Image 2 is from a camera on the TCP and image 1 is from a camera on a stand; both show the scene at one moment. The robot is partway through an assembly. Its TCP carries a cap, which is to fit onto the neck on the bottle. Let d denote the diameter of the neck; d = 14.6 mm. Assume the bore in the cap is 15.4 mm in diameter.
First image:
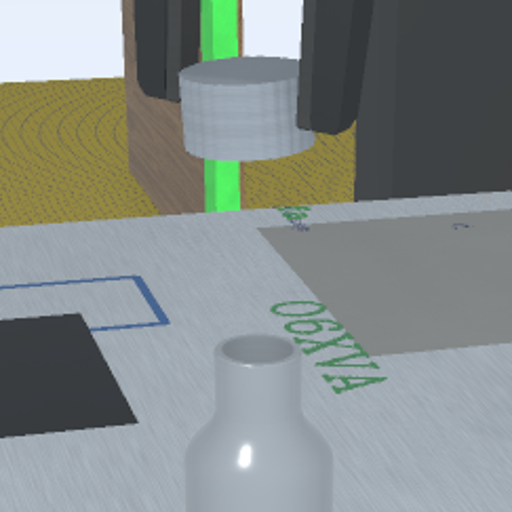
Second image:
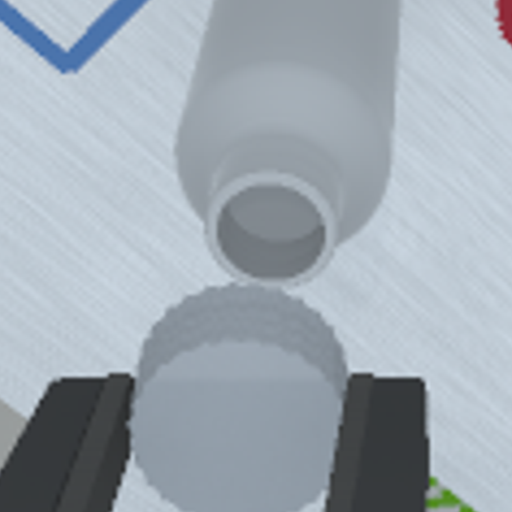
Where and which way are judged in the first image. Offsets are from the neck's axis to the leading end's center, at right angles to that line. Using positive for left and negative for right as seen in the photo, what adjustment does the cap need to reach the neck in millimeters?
-0.9 mm
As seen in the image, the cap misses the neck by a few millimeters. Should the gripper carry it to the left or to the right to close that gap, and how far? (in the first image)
To the right, 0.9 mm
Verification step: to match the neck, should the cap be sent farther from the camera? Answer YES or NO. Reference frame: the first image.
YES
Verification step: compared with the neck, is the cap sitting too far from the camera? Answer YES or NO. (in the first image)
NO
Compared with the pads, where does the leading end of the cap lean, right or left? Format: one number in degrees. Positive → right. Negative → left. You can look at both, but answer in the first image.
6
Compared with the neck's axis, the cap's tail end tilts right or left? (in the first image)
left
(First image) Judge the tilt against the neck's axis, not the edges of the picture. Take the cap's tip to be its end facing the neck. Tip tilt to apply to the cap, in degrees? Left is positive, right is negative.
+3°
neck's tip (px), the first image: [257, 349]
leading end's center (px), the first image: [250, 144]
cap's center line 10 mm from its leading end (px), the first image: [245, 77]
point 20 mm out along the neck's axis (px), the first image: [256, 229]
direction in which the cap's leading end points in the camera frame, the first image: [0.03, 0.87, 0.50]
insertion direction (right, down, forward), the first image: [-0.03, 0.86, 0.50]
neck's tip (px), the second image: [271, 233]
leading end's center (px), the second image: [243, 375]
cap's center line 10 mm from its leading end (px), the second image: [240, 429]
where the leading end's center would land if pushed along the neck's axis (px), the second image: [270, 217]
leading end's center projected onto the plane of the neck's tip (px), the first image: [252, 352]
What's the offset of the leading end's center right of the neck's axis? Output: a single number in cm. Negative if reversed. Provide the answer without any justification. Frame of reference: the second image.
-0.04
